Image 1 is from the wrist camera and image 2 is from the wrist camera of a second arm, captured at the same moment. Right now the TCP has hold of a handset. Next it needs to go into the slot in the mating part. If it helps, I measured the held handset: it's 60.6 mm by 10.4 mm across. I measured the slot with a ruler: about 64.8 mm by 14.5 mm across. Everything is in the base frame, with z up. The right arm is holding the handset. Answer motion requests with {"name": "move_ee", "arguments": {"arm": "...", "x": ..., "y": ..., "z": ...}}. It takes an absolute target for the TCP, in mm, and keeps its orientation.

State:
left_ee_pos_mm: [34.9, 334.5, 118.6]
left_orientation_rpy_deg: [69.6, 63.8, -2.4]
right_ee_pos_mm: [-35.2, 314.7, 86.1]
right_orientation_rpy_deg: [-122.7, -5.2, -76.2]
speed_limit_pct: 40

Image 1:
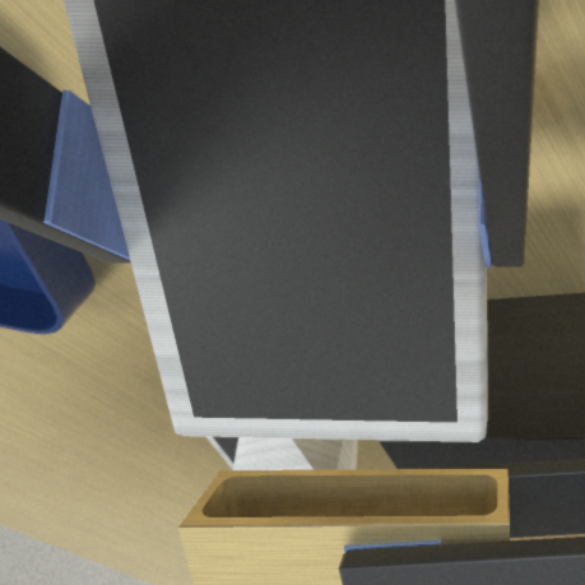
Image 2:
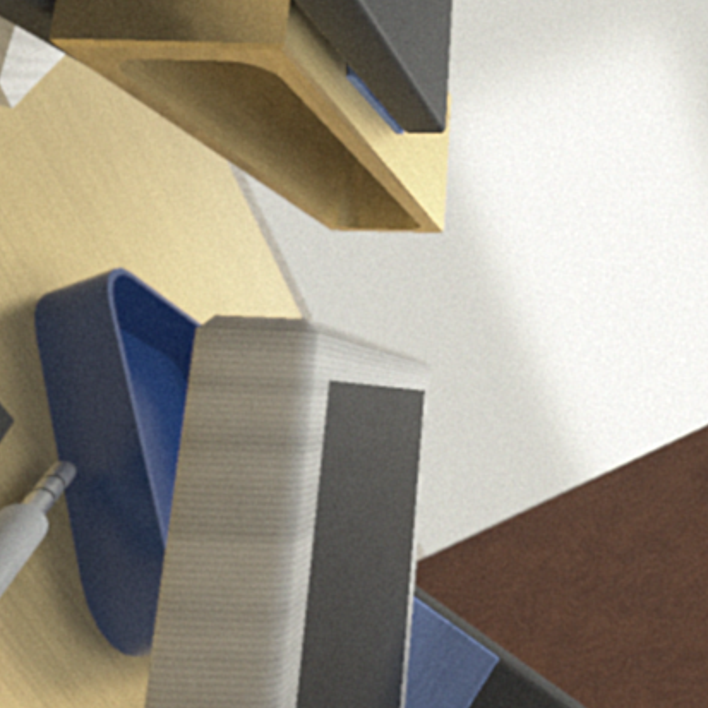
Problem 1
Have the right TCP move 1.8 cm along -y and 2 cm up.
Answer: {"name": "move_ee", "arguments": {"arm": "right", "x": -35.2, "y": 296.7, "z": 106.1}}
